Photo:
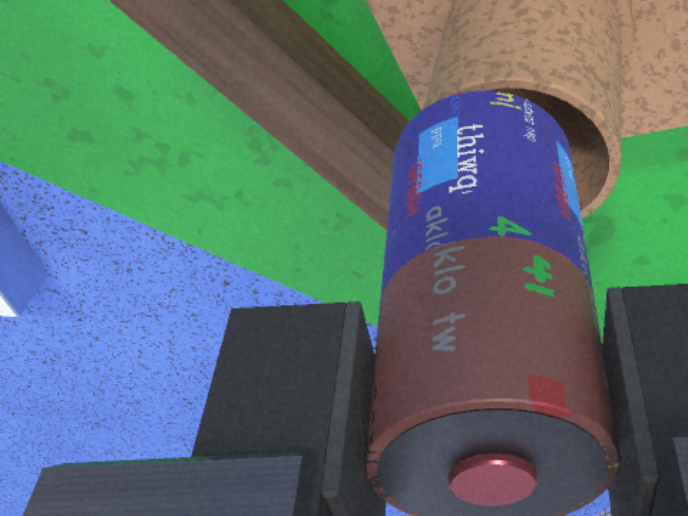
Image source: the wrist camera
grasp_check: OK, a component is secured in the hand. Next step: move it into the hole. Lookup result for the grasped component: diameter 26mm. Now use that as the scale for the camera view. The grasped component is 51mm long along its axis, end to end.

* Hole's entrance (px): [516, 163]
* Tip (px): [482, 164]
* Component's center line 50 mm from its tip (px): [492, 474]
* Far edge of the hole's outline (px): [505, 225]
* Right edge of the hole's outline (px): [607, 177]
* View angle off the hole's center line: 43 degrees
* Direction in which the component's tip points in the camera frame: [-0.02, -0.71, 0.70]
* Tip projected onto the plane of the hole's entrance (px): [486, 142]
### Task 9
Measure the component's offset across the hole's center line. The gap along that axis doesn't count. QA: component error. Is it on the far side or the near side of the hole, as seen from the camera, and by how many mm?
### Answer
Near side, 3 mm
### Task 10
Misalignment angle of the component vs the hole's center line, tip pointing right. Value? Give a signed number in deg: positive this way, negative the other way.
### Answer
-7
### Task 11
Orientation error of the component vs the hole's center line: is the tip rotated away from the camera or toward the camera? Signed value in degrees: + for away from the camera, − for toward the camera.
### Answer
5
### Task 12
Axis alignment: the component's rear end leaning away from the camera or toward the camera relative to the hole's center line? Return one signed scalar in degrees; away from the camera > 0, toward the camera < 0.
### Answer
-5
